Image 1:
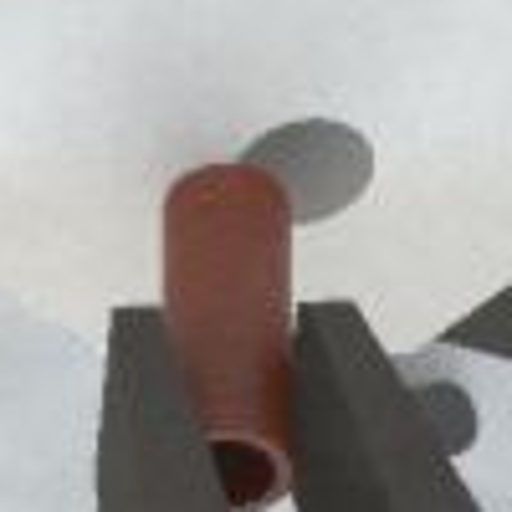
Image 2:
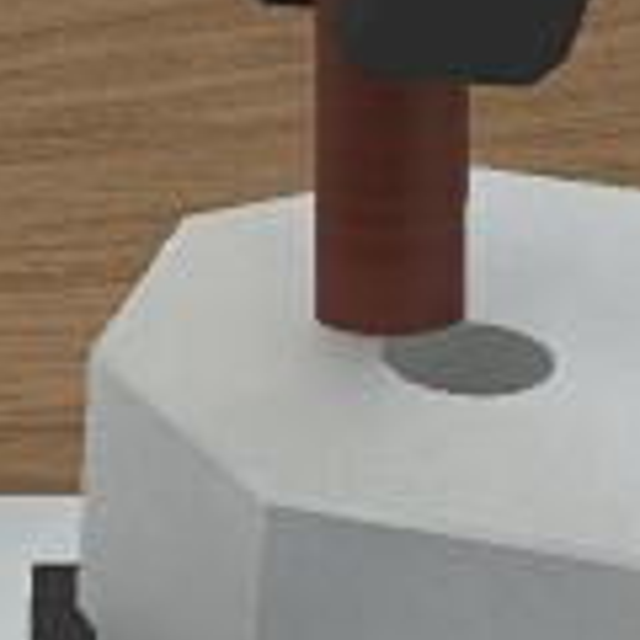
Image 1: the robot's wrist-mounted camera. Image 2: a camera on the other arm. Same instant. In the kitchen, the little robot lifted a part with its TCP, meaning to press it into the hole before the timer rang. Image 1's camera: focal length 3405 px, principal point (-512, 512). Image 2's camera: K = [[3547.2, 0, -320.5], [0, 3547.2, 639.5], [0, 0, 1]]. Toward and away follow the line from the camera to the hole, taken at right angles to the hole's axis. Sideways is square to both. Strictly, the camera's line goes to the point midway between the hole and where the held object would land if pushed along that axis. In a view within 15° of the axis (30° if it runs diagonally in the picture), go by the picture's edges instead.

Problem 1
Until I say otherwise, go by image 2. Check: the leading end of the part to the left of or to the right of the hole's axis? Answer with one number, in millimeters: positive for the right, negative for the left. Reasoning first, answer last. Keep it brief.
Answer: Tip at (389, 314), hole at (468, 358)
Gap along the axis ≈ 0.8 mm
Pushed straight in, it lands at (388, 327)
Its miss has a component of 83.0 px to the left
Scale that way ≈ 20.01 px/mm
Offset = 83.0 / 20.01 = 4.1 mm
Final answer: -4.1
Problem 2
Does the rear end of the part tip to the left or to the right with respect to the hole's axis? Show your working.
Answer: Tip at (389, 314)
10 mm back along its center line: (391, 122)
If it were straight, that would be at (407, 132)
The difference has a component of 17.4 px to the left
At about 20.32 px/mm, that's 17.4 / 20.32 = 0.9 mm
Its rear end leans asin(0.9 / 10) = 5° that way, so its tip points to the right
Final answer: left
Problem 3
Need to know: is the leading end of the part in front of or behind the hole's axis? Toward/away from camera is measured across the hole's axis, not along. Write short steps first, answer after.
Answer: Image 2: tip at (389, 314), hole at (468, 358)
Image 1: tip at (226, 210), hole at (302, 173)
Let g be the gap along the axis, d the offset away from image 2's camera, and s the offset to the right in image 2
s ≈ -4.2 mm
In image 2 it looks 1.9 mm out along the axis: 0.9 g + 0.43 d + 0.01 s = 1.9
In image 1 it looks 0.9 mm out along the axis: 0.69 g - 0.56 d - 0.45 s = 0.9
Solving: g = 0.8 mm, d = 2.8 mm
Final answer: behind
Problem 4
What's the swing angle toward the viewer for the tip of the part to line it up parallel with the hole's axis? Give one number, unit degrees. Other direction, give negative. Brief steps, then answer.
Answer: Tip at (389, 314)
10 mm back along its center line: (391, 122)
If it were straight, that would be at (407, 132)
The difference has a component of 10.9 px away from the viewer
At about 7.65 px/mm, that's 10.9 / 7.65 = 1.4 mm
Its rear end leans asin(1.4 / 10) = 8° that way, so its tip points toward the viewer
Final answer: -8
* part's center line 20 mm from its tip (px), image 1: (226, 445)
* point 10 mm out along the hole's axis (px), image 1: (334, 286)
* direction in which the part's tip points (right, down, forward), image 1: [0.14, -0.73, 0.67]
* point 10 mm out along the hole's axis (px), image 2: (489, 174)
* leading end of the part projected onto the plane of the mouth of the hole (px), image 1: (223, 201)
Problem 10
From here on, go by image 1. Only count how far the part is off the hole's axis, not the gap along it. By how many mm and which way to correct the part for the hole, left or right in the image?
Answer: 4.9 mm right
